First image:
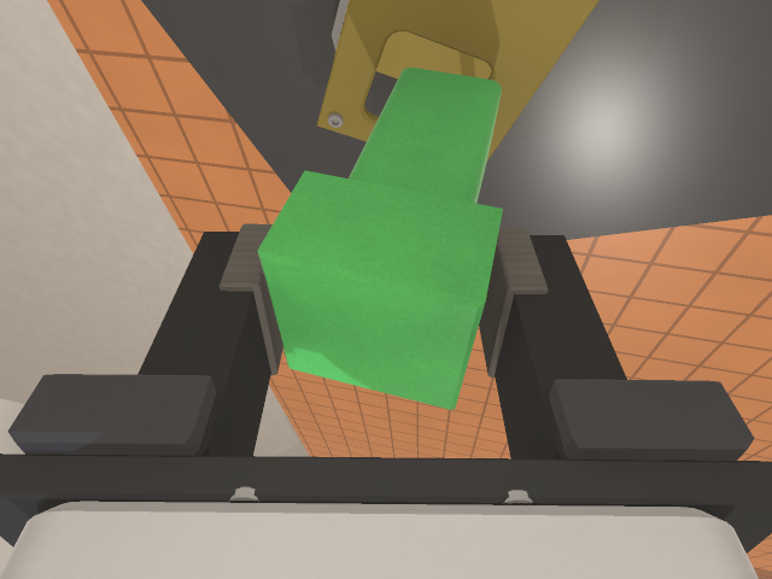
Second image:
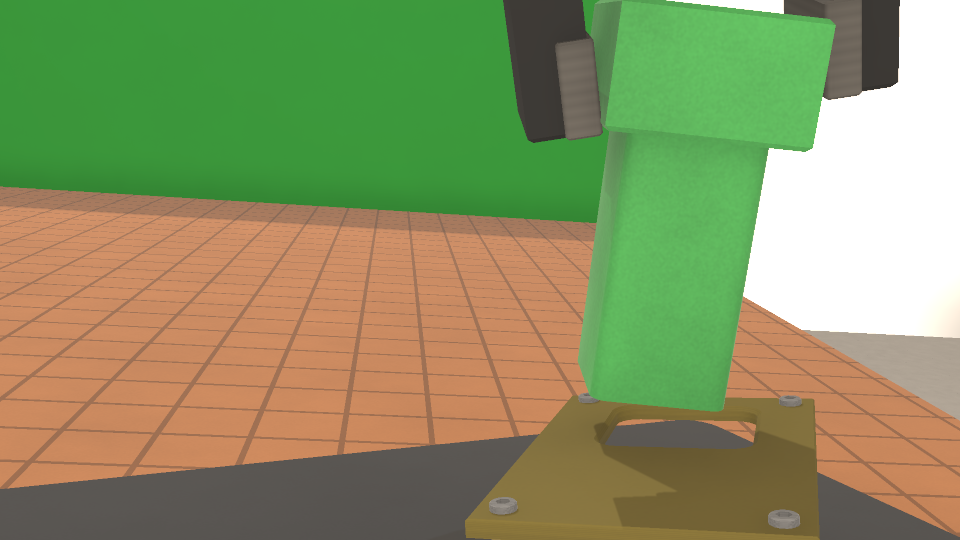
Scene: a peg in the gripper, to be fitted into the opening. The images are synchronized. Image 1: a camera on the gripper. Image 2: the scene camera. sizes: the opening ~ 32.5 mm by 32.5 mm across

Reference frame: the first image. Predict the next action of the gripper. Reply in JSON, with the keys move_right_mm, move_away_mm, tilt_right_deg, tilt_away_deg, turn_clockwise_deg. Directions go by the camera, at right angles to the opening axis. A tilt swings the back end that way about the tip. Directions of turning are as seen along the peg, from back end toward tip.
{"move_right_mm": -6.9, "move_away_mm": -1.0, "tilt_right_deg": 9, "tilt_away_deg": 7, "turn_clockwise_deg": 19}
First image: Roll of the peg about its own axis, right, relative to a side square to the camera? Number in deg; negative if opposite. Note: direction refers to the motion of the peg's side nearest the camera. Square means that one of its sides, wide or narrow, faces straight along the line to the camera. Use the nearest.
-11
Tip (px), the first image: (445, 119)
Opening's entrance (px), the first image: (424, 94)
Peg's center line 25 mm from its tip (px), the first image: (427, 171)
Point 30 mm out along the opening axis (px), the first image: (418, 164)
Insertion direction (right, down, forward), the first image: [0.10, -0.85, 0.52]
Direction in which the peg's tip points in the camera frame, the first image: [0.26, -0.75, 0.60]
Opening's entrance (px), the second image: (680, 424)
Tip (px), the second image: (647, 383)
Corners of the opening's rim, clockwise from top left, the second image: (620, 405), (758, 407), (751, 448), (594, 443)
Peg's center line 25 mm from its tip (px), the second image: (663, 274)
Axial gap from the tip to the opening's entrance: 10 mm
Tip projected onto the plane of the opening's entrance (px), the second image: (648, 425)
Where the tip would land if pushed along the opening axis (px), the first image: (446, 98)
